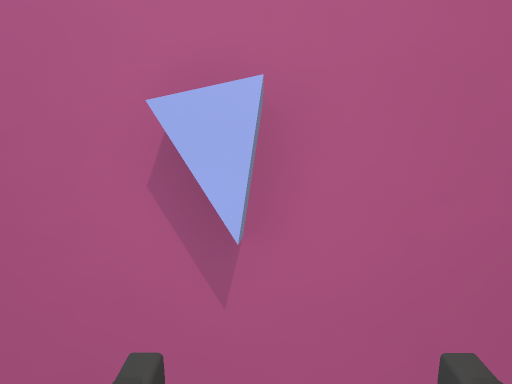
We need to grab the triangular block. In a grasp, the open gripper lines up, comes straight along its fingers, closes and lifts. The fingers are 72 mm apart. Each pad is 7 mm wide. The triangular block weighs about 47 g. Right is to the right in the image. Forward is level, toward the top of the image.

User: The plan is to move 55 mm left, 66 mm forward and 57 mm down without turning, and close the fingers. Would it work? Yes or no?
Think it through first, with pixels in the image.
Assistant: Open fingertips: [77, 153] and [241, 152]
Their height above the table: 19 mm
Way in: a finger hits the triangular block at [249, 167].
Answer: No
